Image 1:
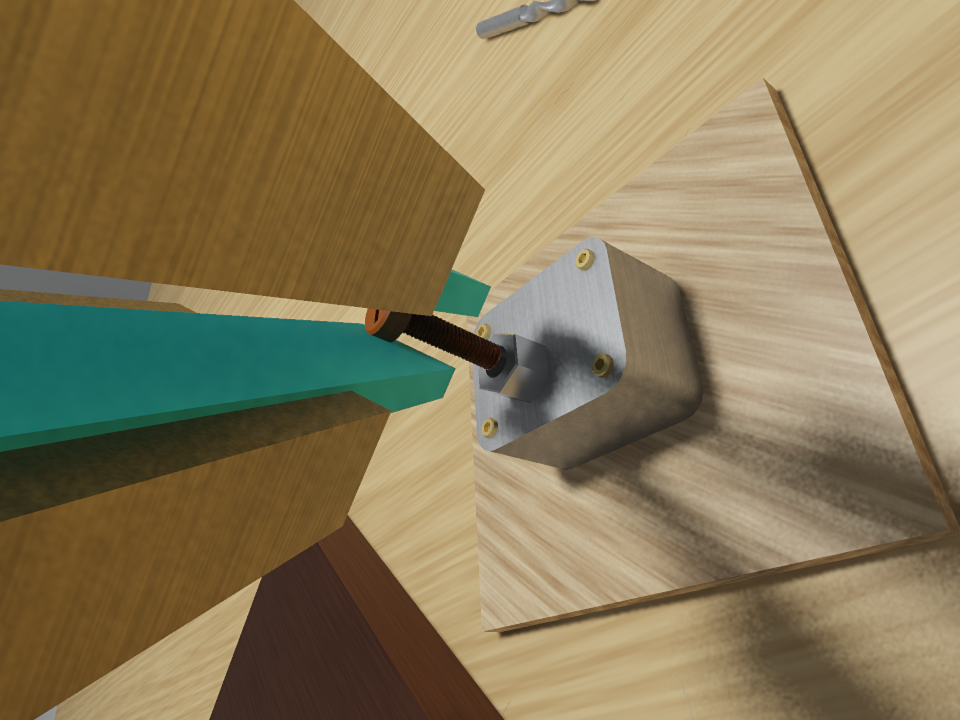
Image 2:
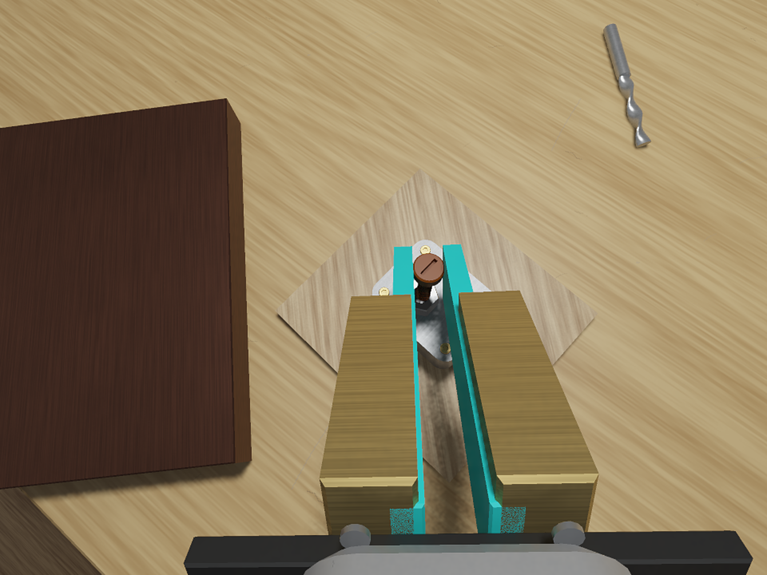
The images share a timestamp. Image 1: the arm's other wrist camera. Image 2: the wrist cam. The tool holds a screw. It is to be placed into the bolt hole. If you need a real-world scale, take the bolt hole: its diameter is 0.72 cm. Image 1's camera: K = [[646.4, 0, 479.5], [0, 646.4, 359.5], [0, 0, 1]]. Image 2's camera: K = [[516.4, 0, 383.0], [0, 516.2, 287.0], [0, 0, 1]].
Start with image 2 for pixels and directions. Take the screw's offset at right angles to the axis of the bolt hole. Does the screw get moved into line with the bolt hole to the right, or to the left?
left
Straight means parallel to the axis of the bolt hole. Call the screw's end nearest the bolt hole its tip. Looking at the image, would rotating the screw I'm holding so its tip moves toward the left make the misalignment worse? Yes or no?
Yes
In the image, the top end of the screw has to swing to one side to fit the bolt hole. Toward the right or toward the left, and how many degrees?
Toward the left, 3°
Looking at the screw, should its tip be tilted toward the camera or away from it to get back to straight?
away
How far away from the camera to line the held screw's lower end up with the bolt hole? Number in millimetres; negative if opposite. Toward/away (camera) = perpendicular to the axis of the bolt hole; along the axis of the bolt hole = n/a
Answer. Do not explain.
0.4
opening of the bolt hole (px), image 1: (495, 361)
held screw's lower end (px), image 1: (493, 357)
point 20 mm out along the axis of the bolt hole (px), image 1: (417, 334)
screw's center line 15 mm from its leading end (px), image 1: (434, 331)
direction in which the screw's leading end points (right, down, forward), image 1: [0.79, 0.35, 0.49]
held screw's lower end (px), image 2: (423, 294)
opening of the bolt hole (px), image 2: (421, 294)
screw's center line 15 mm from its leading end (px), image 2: (426, 280)
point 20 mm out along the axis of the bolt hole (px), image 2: (421, 279)
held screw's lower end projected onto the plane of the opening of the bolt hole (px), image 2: (423, 295)
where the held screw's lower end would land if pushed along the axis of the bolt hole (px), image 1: (498, 359)
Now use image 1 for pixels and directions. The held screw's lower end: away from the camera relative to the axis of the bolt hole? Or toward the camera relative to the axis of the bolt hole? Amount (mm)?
0.6 mm toward
